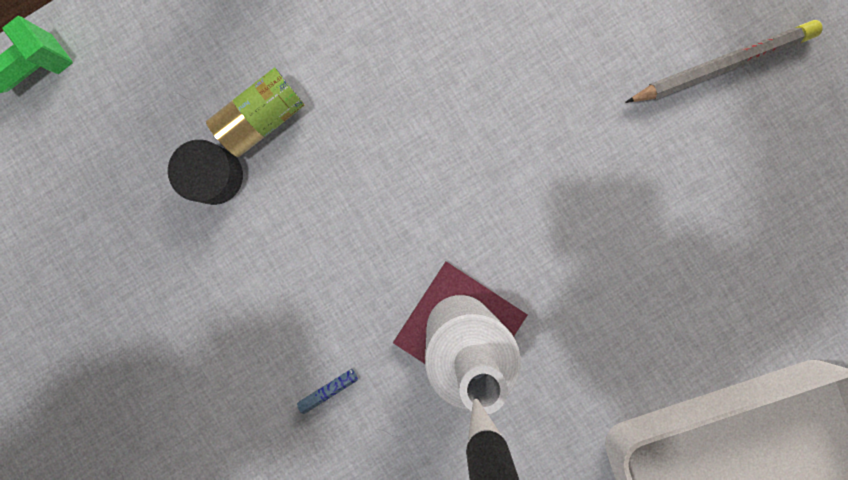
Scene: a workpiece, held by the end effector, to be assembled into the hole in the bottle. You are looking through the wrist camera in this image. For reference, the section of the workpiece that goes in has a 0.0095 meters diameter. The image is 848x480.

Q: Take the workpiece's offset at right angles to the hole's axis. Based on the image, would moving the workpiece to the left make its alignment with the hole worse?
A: Yes
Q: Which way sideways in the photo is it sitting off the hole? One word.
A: left
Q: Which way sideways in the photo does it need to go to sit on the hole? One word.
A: right
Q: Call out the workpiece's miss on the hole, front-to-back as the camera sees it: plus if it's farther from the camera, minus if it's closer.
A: -1.3 mm
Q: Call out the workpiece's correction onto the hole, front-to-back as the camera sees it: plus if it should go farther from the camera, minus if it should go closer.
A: +1.3 mm
